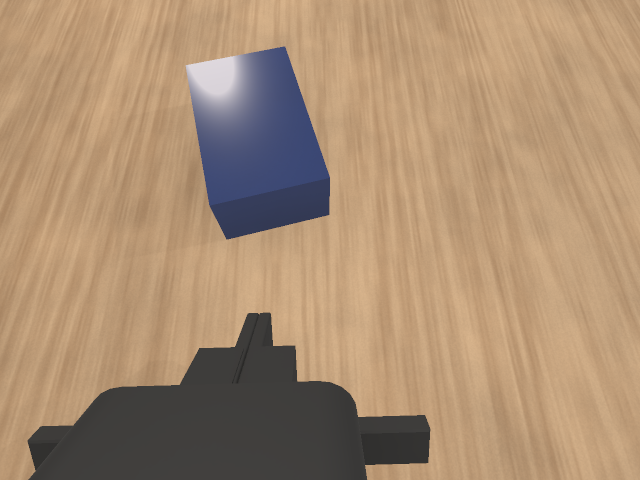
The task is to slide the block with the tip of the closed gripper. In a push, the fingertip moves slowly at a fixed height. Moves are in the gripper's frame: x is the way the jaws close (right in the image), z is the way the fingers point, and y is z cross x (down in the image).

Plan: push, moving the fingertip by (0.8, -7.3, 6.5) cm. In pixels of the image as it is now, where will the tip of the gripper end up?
(284, 144)

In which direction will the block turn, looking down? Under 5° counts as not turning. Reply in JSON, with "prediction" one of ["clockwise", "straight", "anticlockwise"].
{"prediction": "anticlockwise"}
